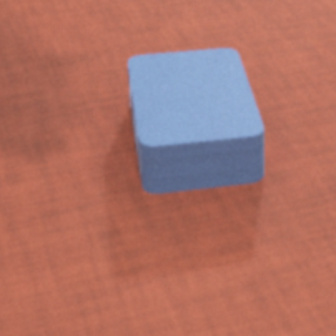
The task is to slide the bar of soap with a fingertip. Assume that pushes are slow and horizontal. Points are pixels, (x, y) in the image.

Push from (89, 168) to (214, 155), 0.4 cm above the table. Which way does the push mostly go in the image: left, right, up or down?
right

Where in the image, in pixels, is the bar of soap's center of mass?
(193, 115)

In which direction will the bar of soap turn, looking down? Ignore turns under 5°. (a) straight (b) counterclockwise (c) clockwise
b
